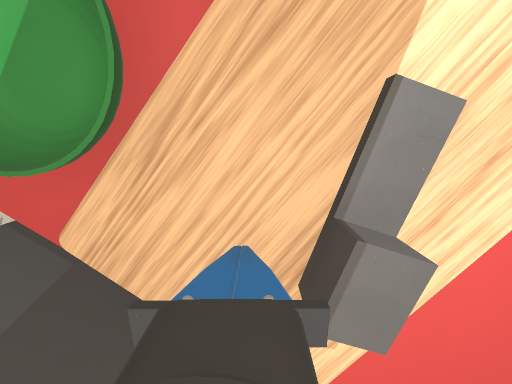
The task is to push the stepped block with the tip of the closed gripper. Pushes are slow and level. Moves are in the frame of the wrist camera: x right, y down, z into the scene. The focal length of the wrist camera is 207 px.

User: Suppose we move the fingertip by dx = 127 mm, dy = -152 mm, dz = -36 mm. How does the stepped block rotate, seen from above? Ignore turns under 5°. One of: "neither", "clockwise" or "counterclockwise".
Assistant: neither
